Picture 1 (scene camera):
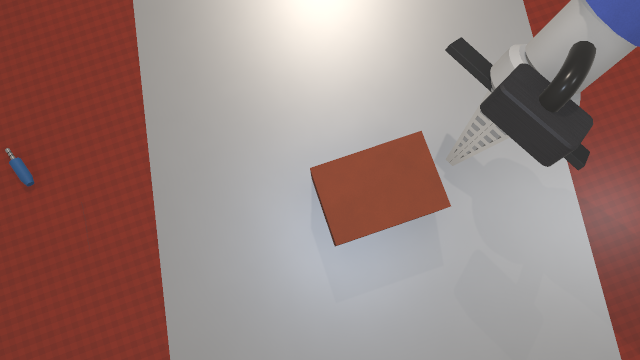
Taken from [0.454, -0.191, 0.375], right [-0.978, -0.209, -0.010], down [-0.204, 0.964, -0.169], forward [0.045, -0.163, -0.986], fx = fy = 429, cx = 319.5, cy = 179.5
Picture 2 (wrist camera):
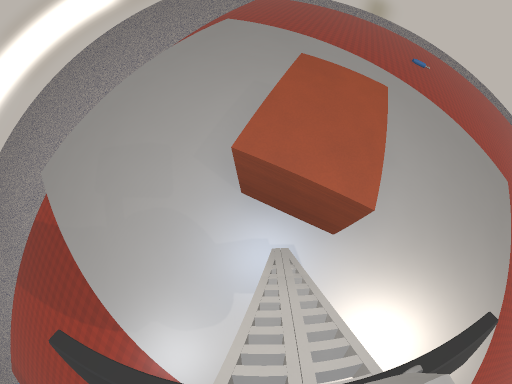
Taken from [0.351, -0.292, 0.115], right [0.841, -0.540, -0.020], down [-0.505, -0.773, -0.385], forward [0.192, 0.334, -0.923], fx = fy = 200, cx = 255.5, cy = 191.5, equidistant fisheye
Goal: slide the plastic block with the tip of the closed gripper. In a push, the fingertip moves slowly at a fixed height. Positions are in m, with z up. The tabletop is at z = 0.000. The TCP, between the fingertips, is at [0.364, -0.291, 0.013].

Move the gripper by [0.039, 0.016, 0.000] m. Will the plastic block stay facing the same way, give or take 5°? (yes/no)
no

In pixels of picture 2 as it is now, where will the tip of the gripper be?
[319, 190]

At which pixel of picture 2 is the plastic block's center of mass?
[321, 134]

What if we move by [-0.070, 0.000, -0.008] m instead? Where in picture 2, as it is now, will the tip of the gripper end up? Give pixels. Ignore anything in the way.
[174, 314]
